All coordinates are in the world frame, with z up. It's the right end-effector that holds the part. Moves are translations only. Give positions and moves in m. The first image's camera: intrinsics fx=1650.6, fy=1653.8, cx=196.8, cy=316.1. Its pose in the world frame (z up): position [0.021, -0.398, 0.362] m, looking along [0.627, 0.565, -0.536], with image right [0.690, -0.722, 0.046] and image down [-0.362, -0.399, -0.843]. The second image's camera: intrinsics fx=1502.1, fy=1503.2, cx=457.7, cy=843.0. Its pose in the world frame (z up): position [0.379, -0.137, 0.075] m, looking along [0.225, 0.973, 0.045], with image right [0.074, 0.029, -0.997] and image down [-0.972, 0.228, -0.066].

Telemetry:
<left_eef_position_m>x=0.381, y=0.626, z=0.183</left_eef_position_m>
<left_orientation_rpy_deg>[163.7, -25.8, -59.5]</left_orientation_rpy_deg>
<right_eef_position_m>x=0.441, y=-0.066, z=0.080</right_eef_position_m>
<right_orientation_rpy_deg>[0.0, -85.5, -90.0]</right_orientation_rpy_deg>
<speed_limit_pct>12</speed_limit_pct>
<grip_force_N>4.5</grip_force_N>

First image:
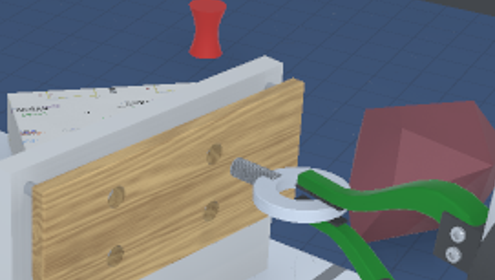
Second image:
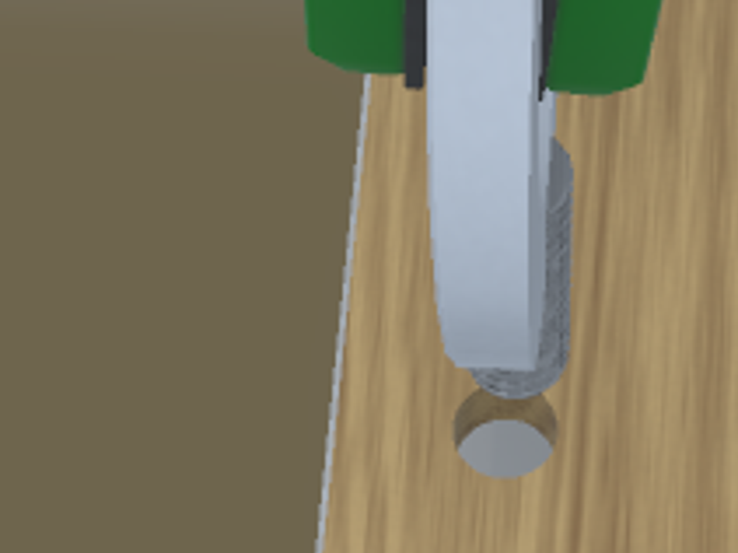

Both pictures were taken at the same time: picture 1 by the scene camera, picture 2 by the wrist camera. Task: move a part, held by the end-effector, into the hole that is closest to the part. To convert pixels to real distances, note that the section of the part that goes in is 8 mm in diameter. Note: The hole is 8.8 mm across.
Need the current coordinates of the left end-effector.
x=0.381, y=0.626, z=0.183
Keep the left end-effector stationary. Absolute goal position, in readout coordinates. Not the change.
x=0.381, y=0.626, z=0.183
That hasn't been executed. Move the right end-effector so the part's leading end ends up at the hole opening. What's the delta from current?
x=0.000, y=0.011, z=0.001
